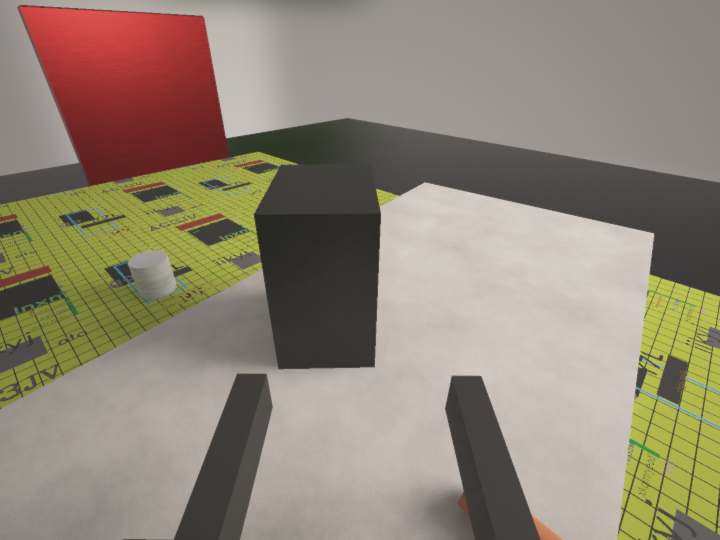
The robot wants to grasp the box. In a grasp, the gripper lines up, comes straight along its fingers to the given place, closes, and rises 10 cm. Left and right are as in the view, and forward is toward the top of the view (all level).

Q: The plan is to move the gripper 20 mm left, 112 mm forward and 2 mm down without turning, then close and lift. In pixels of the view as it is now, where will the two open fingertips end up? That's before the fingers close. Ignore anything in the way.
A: [276, 253] and [382, 254]

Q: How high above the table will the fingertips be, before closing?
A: 48 mm

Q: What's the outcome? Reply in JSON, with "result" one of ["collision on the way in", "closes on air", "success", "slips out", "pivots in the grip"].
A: {"result": "success"}
